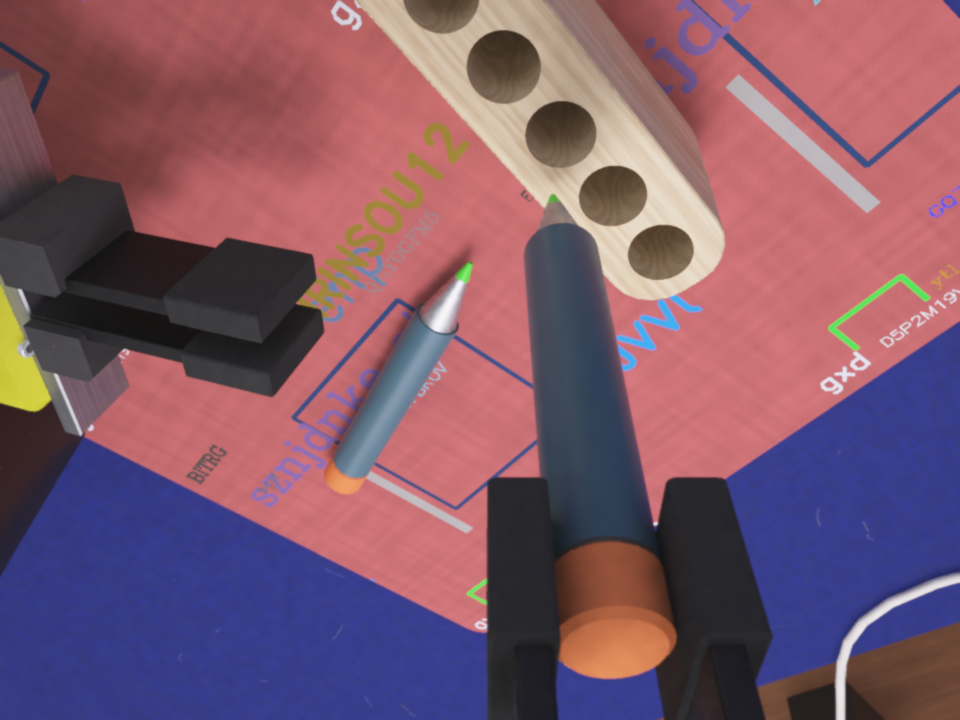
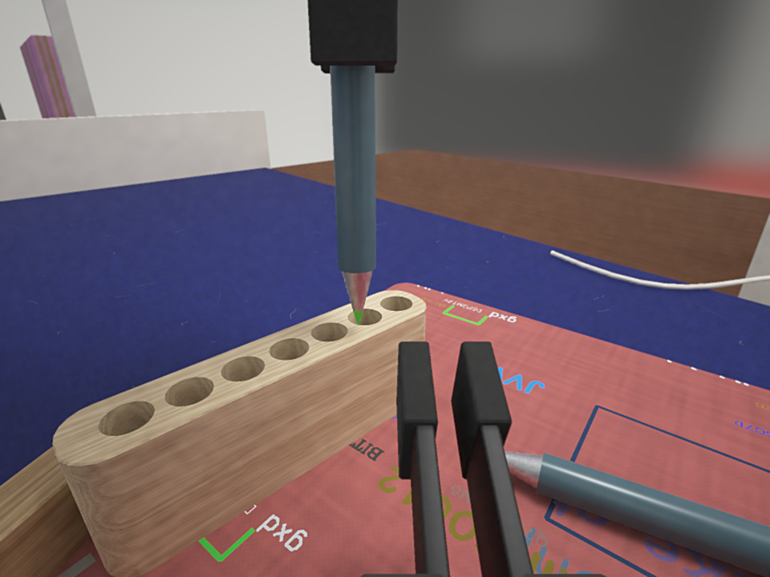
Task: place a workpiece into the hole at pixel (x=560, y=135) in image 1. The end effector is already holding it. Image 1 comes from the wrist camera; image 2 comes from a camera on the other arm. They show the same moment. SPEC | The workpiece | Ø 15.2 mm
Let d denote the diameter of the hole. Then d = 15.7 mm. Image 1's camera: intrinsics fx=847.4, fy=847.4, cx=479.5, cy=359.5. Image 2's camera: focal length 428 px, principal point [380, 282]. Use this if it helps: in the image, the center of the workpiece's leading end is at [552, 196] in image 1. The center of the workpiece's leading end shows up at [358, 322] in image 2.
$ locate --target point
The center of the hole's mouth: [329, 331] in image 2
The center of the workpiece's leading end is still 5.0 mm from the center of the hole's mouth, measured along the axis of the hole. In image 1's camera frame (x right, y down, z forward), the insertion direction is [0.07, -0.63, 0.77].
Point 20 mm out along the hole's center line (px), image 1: [560, 177]
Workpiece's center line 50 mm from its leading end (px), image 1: [571, 333]
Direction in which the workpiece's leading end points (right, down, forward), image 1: [0.00, -0.64, 0.77]
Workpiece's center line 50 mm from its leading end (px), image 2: [355, 202]
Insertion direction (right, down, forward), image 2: [0.01, 0.91, 0.42]
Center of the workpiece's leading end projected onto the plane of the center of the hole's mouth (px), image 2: [358, 332]
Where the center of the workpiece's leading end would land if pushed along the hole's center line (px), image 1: [553, 186]
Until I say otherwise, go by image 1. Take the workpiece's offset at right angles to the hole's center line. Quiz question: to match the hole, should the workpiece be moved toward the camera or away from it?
Toward it
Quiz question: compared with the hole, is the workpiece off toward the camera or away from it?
Away from it
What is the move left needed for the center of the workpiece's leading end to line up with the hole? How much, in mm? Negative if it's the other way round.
-1.7
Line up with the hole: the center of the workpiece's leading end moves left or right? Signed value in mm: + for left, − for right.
-1.7
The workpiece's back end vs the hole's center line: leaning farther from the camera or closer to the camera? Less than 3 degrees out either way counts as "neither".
neither
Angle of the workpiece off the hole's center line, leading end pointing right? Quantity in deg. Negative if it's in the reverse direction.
-4.1
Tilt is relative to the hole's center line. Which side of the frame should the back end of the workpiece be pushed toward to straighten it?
Left
